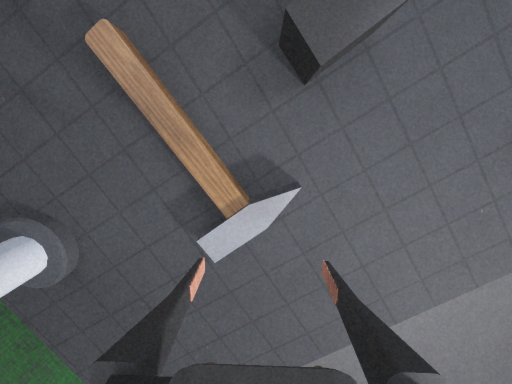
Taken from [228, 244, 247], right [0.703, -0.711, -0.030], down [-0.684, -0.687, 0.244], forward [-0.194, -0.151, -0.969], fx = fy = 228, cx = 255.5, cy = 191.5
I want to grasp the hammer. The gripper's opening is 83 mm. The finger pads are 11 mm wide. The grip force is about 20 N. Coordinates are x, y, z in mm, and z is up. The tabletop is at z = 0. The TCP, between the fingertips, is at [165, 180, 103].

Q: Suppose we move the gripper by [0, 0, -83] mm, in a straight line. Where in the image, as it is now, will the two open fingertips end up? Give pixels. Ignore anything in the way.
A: [224, 221] and [302, 222]

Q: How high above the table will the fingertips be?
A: 20 mm

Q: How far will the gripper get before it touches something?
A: About 73 mm
